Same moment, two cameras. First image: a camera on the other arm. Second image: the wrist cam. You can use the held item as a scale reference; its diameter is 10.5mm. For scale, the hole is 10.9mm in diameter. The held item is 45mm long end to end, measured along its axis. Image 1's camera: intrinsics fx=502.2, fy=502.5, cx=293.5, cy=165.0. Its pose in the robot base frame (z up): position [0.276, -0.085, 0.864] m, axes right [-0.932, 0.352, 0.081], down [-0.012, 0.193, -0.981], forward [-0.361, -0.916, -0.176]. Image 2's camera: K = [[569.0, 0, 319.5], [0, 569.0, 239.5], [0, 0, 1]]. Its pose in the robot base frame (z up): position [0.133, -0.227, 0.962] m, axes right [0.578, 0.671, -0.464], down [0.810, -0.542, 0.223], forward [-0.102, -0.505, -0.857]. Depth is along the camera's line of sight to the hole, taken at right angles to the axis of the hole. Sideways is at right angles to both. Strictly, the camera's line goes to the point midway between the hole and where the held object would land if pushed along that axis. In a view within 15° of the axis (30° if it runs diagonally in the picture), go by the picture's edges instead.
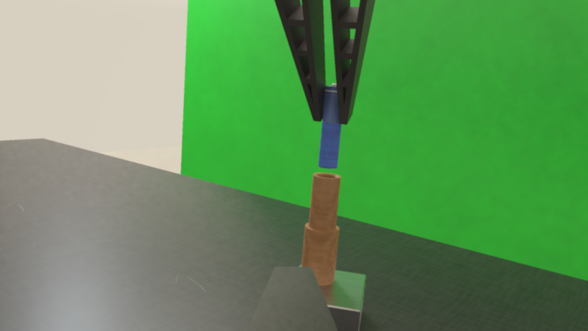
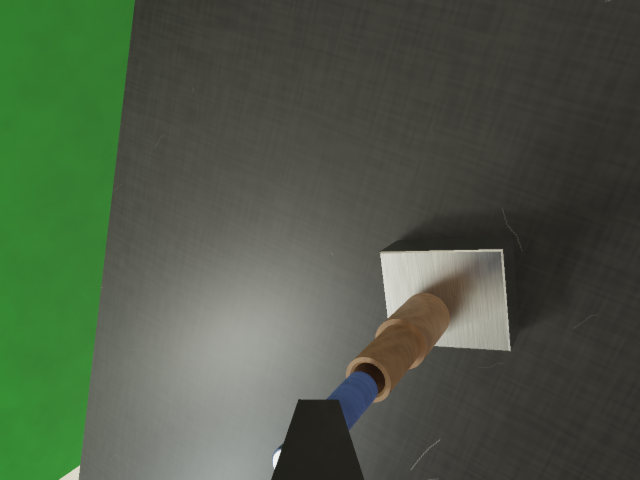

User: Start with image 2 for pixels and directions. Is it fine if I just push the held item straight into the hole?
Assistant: Yes. It's lined up and straight, so slide it straight in.
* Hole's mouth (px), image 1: (327, 175)
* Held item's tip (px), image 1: (327, 167)
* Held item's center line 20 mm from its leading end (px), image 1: (331, 130)
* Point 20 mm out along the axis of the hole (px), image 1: (330, 139)
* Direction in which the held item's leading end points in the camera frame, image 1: [-0.08, 0.98, 0.18]
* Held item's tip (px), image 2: (362, 386)
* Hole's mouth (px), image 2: (368, 379)
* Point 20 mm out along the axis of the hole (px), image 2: (340, 410)
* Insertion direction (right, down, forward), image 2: [0.46, -0.22, 0.86]
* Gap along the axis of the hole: 5 mm
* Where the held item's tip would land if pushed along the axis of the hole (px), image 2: (368, 380)
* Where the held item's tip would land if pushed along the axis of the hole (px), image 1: (326, 175)
